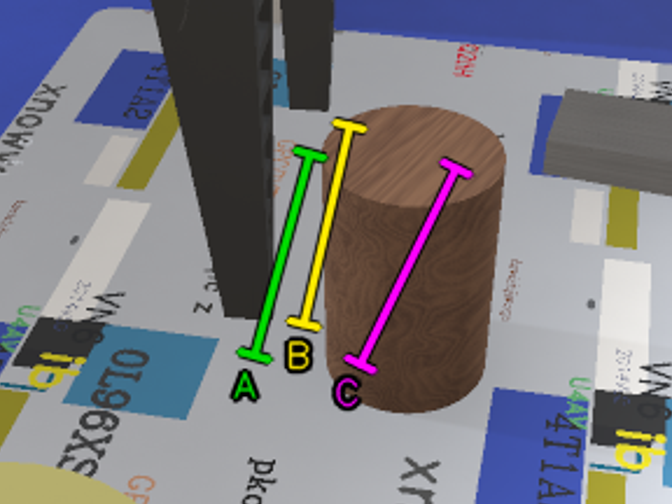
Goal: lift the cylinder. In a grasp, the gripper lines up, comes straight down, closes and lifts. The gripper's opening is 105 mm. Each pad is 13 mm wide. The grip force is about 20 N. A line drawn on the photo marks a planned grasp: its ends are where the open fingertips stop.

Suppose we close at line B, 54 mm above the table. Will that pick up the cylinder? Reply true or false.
false
